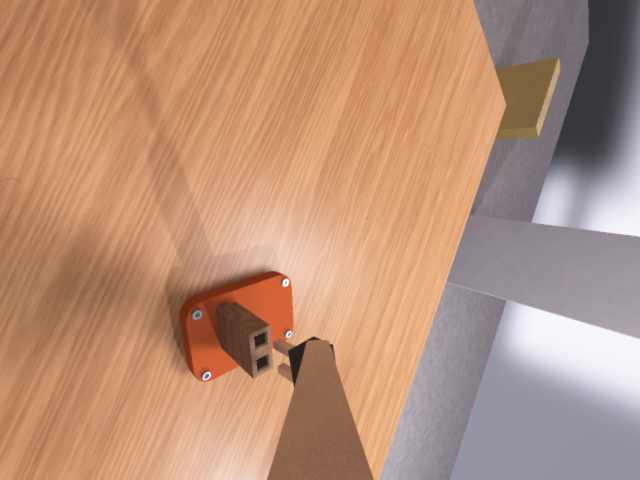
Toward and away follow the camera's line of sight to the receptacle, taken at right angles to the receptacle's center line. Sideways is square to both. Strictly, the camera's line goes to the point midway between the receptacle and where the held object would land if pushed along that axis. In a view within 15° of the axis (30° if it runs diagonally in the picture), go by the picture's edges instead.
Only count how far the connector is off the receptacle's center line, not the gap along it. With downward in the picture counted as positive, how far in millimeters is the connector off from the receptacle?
-3.3 mm
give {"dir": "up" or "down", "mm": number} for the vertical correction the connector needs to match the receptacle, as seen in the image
{"dir": "down", "mm": 3.3}
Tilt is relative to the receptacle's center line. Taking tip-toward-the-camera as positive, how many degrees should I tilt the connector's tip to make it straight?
7.2 degrees
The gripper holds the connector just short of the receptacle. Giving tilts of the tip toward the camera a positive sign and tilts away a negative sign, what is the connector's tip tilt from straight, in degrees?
-7.2°
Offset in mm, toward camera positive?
-3.0 mm
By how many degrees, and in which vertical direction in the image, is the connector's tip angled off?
4.3° down
